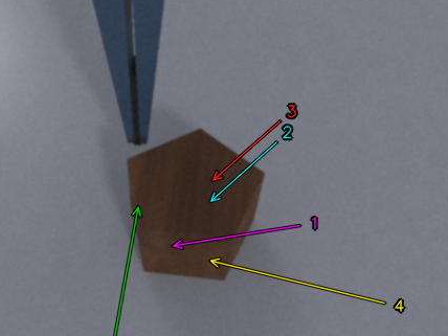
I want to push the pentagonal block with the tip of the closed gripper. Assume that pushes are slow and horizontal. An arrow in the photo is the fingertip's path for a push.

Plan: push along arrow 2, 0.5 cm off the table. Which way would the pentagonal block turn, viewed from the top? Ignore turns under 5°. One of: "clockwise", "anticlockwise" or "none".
none
